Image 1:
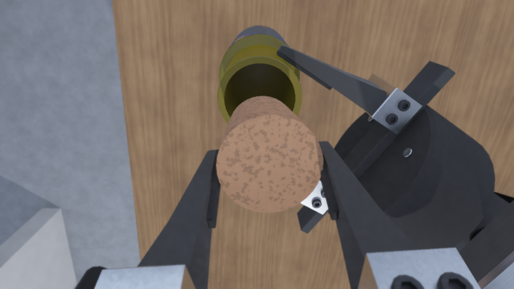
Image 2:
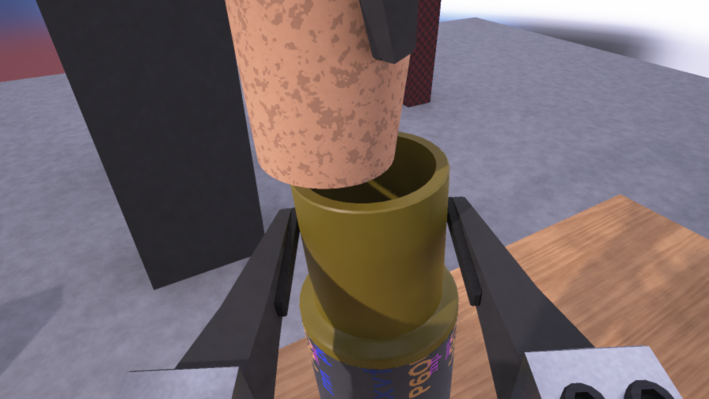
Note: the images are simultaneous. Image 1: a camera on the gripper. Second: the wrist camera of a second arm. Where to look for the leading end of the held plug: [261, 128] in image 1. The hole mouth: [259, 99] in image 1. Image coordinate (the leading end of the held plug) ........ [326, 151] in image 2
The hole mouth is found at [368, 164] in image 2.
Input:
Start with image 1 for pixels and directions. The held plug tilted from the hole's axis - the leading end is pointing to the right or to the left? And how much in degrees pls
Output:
3° left
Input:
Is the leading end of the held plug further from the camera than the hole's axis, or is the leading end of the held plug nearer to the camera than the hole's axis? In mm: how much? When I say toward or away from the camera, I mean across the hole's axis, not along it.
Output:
11.0 mm further
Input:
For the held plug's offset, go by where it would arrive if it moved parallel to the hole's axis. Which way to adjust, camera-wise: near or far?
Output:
Near.
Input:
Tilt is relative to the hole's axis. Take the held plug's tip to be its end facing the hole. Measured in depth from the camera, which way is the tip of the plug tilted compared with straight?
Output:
Away from the camera
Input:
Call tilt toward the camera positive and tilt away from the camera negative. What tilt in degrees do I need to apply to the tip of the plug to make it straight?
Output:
+5°
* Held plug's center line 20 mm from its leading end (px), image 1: [265, 144]
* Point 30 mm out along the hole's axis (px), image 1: [260, 123]
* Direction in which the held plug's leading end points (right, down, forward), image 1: [-0.05, -0.35, 0.94]
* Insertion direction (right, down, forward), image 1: [0.00, -0.43, 0.90]
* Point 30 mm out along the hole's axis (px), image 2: [358, 32]
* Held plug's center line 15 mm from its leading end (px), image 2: [324, 83]
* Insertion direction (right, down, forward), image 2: [0.08, 0.82, 0.57]
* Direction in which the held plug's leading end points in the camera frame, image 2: [-0.02, 0.82, 0.57]
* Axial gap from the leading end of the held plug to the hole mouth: 7.8 mm
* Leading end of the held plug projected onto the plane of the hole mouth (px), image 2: [330, 182]
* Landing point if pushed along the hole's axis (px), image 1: [261, 122]
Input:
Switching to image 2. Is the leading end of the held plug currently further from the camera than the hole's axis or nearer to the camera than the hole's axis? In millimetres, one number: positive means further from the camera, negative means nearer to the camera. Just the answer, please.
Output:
-6.2
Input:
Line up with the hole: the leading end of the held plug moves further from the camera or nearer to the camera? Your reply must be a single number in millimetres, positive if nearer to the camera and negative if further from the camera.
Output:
-6.2
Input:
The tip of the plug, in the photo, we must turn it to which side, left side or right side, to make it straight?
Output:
right
